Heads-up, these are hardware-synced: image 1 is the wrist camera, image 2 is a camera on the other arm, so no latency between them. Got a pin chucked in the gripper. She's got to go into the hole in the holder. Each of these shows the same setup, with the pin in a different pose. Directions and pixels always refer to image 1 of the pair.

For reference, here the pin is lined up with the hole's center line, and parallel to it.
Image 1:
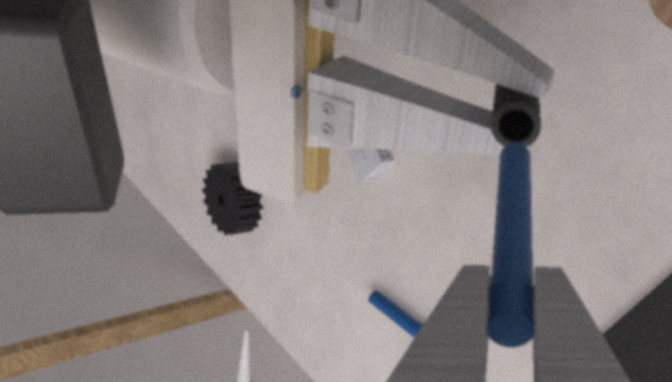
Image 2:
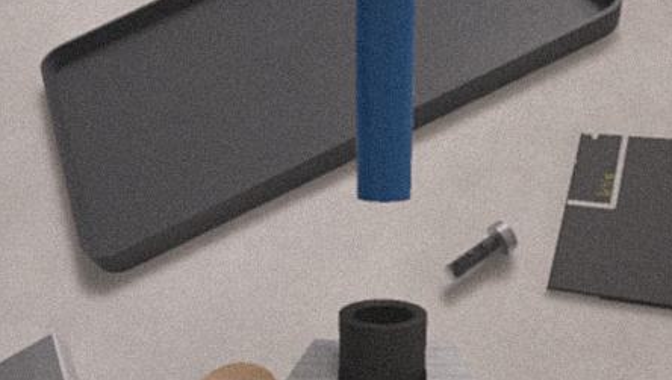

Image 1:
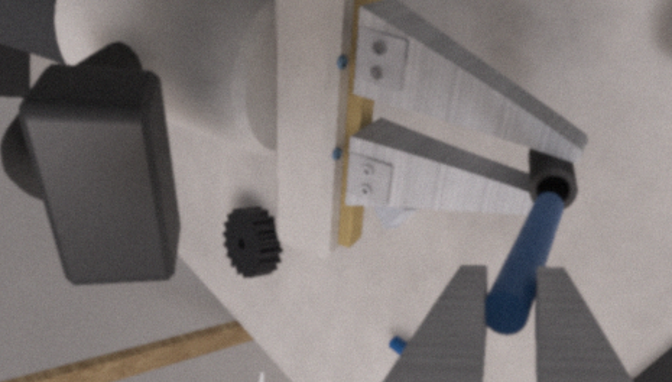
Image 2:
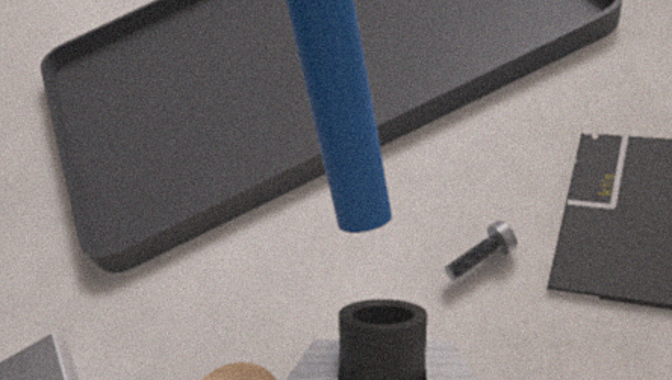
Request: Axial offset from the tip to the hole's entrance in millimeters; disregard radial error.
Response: 17 mm
